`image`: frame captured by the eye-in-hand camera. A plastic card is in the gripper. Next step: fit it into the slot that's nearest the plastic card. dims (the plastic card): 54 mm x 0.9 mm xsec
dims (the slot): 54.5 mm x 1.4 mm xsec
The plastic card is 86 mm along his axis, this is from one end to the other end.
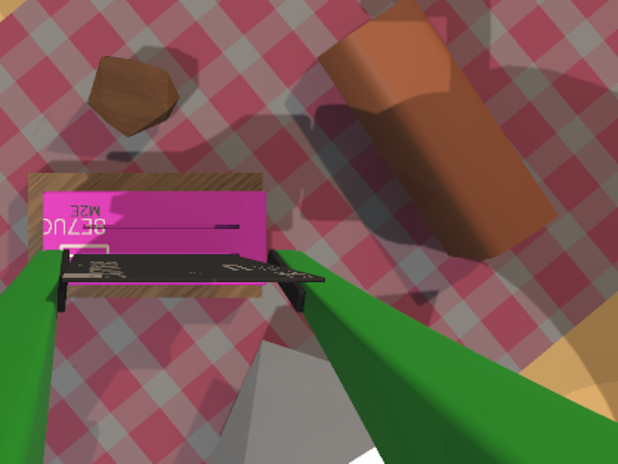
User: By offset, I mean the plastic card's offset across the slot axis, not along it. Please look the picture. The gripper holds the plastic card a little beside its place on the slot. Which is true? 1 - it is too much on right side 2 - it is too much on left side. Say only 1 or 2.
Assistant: 2
